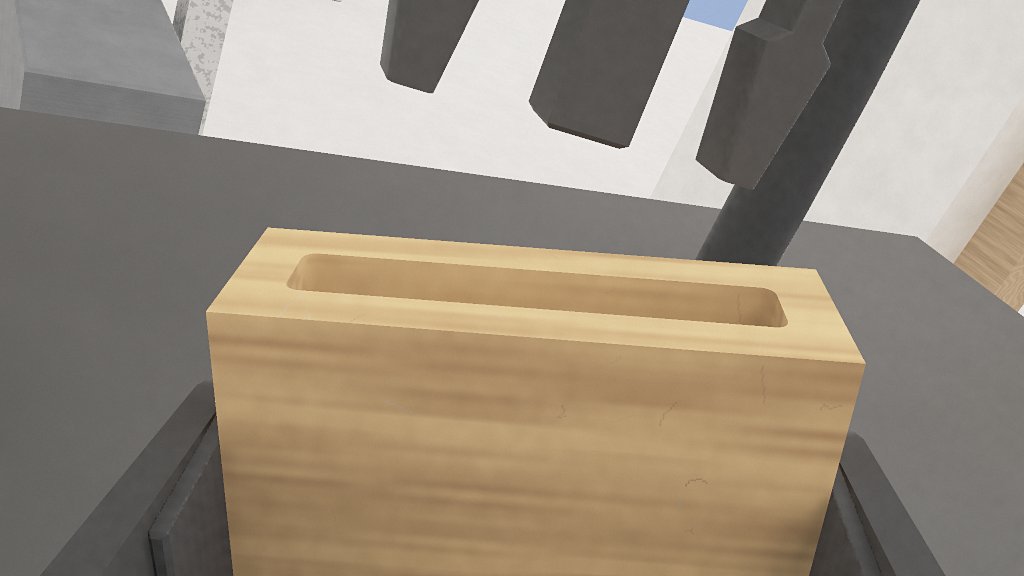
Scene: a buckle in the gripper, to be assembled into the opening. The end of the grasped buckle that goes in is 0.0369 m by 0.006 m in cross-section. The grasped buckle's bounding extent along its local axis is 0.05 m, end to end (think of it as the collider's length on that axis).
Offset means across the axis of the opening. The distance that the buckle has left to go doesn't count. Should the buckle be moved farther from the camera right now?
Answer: No
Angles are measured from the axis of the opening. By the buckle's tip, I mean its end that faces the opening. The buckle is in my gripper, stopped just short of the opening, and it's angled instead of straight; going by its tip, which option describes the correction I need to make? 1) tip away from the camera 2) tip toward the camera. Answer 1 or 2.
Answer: 1
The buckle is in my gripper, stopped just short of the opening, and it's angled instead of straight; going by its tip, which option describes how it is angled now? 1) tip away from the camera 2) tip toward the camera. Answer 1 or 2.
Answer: 2
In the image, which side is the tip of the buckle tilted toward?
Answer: Left
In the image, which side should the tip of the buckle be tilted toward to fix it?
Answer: Right
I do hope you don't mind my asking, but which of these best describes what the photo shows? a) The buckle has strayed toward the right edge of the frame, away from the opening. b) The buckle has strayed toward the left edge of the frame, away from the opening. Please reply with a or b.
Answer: a
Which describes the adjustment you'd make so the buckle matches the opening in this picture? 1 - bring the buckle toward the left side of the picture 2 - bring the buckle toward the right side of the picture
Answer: 1
